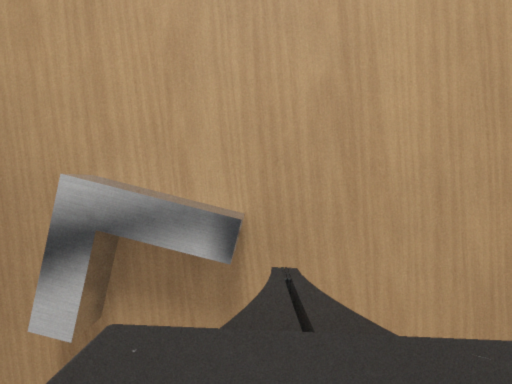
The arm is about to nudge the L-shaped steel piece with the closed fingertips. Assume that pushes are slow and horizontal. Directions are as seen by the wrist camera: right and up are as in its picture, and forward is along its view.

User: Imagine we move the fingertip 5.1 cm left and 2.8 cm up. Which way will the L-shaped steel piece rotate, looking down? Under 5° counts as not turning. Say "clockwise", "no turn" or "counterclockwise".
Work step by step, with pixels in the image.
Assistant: The push goes from (283, 276) to (206, 233).
In the image, it goes mostly left.
The center of mass is at (125, 238).
The push's line passes above the center of mass.
Pushing left, above the center of mass, turns it counterclockwise.
Answer: counterclockwise
